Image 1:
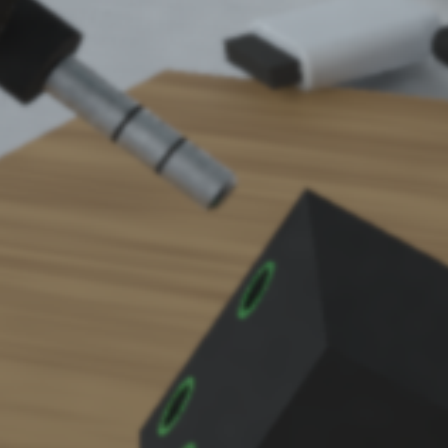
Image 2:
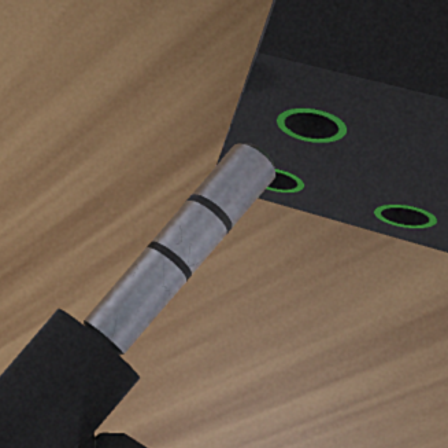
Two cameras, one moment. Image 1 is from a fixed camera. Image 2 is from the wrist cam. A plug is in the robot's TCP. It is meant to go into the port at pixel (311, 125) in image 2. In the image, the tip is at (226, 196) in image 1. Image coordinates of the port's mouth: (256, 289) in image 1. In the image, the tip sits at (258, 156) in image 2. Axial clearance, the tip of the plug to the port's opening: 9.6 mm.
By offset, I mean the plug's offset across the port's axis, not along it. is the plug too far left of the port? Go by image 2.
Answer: yes

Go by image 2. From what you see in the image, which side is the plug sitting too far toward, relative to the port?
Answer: The left

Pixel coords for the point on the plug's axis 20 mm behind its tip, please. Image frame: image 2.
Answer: (152, 280)

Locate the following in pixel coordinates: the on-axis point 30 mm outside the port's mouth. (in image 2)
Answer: (240, 337)

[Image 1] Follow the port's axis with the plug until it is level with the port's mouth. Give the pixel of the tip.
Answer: (286, 228)

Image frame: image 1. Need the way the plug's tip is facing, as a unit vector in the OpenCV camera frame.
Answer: [0.80, 0.60, 0.02]

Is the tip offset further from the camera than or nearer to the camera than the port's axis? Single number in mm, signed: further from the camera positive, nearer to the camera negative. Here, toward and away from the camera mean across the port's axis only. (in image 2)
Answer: -8

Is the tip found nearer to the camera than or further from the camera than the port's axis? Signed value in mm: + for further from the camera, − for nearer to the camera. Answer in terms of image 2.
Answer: -8

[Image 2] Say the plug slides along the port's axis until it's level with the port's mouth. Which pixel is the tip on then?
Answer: (282, 85)

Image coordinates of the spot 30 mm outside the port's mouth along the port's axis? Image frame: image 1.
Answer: (63, 188)

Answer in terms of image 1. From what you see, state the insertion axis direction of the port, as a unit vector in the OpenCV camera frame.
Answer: [0.78, 0.50, 0.37]

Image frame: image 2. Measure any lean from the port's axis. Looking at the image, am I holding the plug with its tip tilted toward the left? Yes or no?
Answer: No

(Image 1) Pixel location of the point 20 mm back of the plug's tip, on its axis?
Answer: (110, 111)
